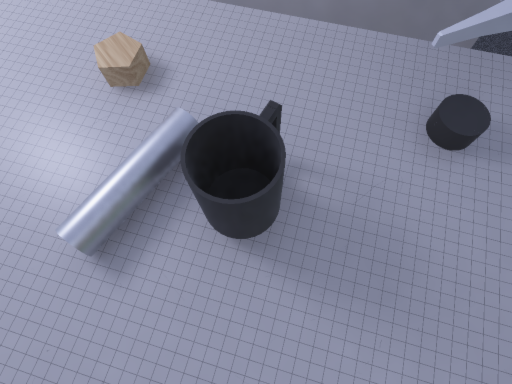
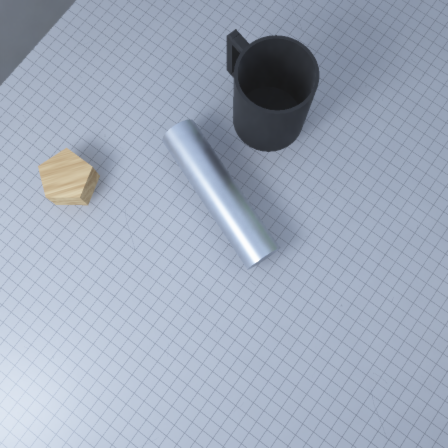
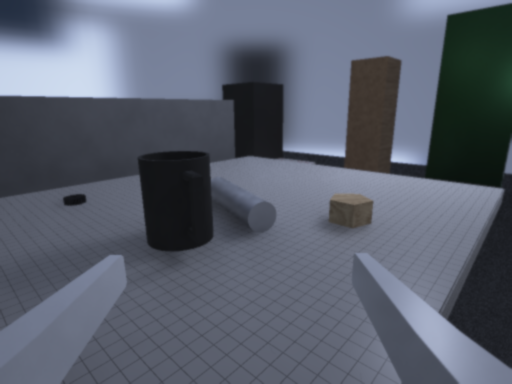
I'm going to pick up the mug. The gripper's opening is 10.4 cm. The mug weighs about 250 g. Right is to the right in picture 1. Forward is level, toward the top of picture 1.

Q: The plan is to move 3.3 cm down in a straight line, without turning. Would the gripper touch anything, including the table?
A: No
